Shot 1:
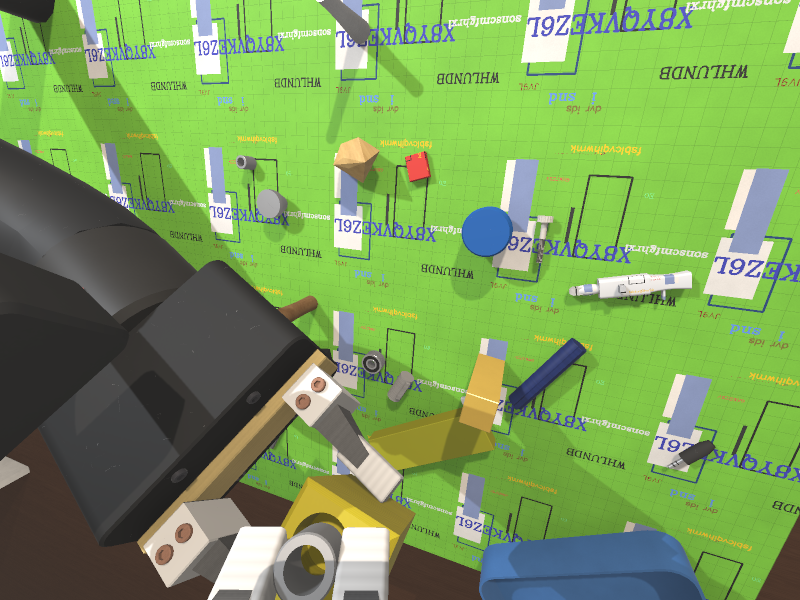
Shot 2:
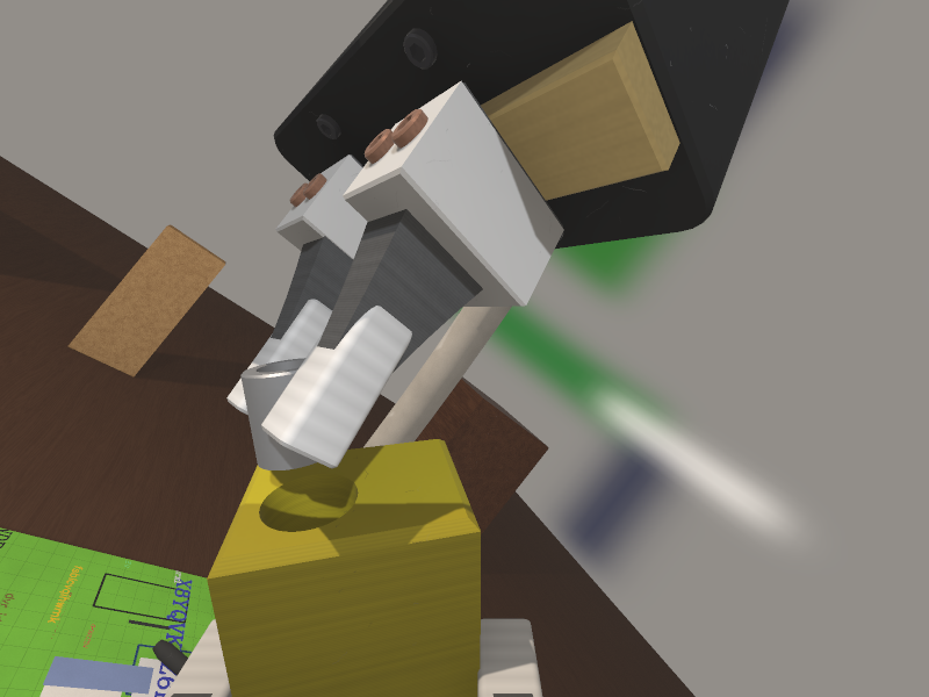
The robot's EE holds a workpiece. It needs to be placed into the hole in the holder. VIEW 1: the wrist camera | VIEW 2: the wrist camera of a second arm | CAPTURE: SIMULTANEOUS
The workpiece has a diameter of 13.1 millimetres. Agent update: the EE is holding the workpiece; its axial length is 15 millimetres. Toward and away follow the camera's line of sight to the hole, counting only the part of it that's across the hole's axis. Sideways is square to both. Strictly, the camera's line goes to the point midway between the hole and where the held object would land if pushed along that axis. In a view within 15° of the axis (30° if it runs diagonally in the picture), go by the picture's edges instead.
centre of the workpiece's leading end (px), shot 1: (318, 553)
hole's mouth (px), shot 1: (318, 547)
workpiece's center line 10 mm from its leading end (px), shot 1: (309, 563)
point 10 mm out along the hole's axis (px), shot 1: (305, 555)
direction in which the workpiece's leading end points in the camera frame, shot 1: [-0.01, 0.43, 0.90]
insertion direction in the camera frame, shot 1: [0.12, 0.42, 0.90]
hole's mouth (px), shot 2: (310, 499)
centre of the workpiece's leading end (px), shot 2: (299, 452)
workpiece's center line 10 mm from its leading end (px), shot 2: (290, 396)
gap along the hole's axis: 8 mm
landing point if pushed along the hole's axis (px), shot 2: (304, 492)
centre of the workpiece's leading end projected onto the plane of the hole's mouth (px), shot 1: (328, 547)
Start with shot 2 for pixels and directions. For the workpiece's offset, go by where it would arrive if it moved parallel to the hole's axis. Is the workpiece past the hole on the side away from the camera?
Yes
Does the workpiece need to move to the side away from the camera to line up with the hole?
No
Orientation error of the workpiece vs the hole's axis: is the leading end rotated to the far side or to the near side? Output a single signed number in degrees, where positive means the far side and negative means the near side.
-7
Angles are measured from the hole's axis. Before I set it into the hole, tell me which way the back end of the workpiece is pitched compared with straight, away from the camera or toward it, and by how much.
Away from the camera by 7°
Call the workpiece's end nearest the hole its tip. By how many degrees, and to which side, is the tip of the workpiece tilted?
2° to the right
